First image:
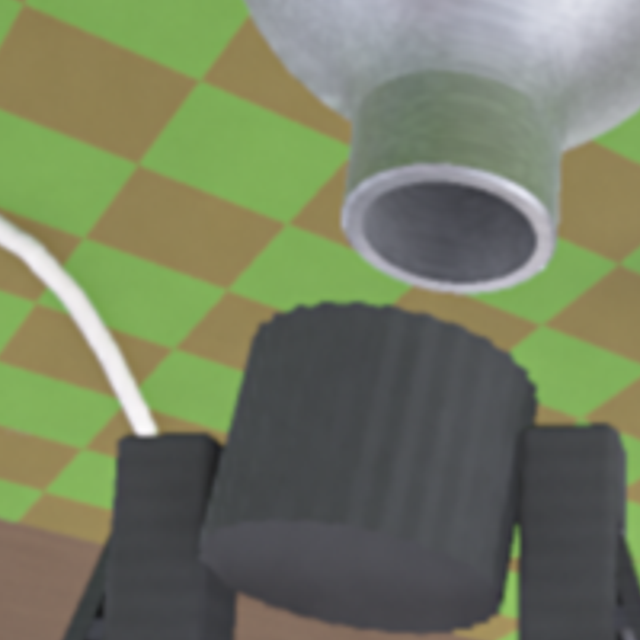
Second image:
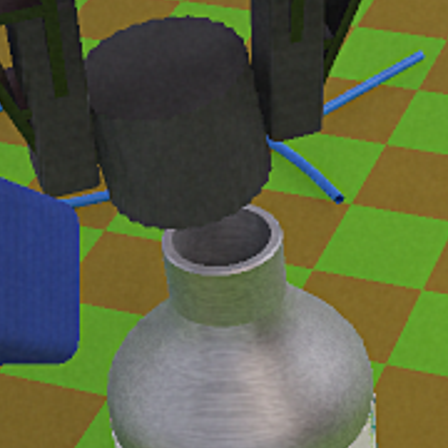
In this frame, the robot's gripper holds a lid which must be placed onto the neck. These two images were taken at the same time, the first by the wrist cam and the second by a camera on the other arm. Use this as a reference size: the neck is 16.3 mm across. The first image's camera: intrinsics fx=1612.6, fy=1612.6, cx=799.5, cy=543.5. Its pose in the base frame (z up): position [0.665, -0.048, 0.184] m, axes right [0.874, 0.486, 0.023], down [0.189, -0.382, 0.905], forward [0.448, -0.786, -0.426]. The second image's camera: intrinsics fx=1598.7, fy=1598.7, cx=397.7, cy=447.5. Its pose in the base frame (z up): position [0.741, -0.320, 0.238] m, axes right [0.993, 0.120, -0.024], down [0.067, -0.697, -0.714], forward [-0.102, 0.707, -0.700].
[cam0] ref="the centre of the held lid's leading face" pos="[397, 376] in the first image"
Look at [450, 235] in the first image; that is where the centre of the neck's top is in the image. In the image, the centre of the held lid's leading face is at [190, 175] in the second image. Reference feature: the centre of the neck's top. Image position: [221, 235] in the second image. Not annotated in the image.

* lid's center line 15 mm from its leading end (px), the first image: [358, 559]
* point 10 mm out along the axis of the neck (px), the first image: [441, 345]
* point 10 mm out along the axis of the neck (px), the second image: [213, 174]
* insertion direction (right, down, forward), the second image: [0.02, 0.71, 0.70]
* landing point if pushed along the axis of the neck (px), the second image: [200, 248]
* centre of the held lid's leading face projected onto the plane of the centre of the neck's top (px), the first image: [410, 247]
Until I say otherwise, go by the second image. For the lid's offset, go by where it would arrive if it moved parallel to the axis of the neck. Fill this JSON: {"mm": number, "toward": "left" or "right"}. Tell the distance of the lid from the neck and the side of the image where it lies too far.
{"mm": 3.0, "toward": "left"}
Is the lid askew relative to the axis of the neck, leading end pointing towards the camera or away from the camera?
away
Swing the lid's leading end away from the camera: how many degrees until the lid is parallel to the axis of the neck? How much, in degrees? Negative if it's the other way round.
-3
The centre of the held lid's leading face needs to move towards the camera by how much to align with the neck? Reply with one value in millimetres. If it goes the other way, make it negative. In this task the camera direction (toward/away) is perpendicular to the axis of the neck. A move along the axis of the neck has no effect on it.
-2.2
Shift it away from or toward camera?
Away
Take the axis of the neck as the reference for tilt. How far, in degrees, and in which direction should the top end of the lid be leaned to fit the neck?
6° to the right
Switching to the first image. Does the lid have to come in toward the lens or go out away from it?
in
